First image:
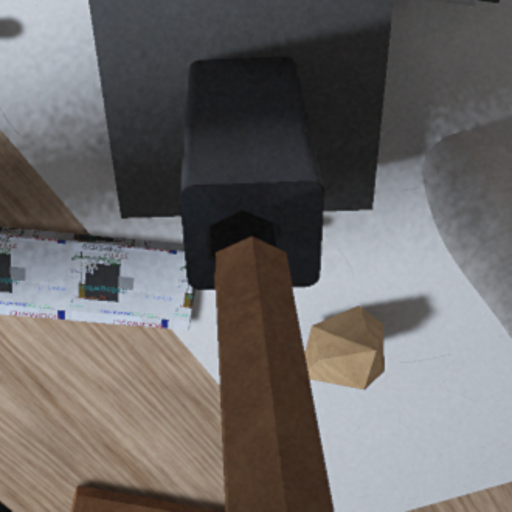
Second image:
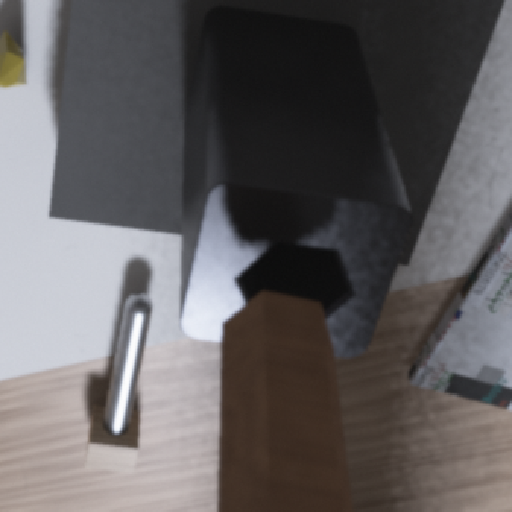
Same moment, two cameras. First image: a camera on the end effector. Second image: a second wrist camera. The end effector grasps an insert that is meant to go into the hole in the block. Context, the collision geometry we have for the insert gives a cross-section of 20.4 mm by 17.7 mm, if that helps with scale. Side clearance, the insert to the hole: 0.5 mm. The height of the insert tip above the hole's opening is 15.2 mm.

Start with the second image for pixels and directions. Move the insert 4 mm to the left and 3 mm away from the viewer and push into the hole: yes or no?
No. That move goes the wrong way. Tilt the insert's back end 3° away from the viewer, pivoting on its leading end. Twist it 4° anticlockwise, as seen from its back end. Move the insert 4 mm to the right and 3 mm away from the viewer. Then guide it straight in.
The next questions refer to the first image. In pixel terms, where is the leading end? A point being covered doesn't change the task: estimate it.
(250, 268)
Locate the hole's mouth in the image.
(243, 242)
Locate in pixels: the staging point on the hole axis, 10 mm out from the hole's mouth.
(244, 268)
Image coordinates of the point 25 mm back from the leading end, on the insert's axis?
(258, 342)
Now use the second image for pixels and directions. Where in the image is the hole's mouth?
(295, 286)
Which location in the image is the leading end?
(277, 334)
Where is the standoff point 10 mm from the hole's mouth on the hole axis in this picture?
(299, 323)
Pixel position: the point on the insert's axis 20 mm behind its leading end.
(282, 418)
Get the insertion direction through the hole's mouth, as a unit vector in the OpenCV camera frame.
[0.01, -0.54, 0.84]
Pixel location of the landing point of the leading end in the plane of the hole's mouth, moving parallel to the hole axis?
(272, 278)
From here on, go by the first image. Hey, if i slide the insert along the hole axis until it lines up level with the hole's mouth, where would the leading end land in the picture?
(247, 229)
